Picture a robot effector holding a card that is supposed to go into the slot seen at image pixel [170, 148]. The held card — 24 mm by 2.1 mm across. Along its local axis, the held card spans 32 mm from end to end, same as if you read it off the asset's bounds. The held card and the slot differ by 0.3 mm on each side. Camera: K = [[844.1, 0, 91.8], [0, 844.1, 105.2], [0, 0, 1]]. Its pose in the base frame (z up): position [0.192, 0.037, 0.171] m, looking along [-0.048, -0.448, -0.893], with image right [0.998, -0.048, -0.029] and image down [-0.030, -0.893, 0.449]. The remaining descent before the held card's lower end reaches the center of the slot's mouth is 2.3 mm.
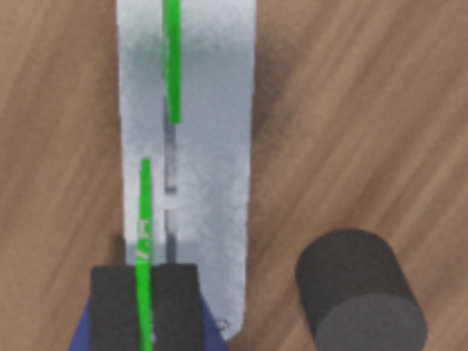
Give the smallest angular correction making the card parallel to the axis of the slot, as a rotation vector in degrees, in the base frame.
[-5, 3, 0]

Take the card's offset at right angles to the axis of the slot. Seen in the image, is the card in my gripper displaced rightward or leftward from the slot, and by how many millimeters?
Leftward, 6 mm

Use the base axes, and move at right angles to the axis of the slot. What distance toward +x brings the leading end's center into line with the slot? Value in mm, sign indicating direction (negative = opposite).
5

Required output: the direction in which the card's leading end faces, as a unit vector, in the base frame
[0.05, 0.08, -1.00]

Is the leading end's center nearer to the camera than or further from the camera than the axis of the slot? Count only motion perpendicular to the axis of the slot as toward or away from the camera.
Further

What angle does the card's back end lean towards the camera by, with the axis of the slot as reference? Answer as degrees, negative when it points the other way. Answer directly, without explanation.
-5

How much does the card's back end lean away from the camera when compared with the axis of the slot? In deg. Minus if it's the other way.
5

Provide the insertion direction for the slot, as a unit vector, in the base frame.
[0.00, 0.00, -1.00]

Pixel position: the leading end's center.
[147, 203]

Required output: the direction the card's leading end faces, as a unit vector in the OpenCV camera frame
[0.08, -0.52, 0.85]

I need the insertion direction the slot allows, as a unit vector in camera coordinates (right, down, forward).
[0.03, -0.45, 0.89]

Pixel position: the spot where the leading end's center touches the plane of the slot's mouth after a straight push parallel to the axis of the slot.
[147, 197]

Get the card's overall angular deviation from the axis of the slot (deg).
6
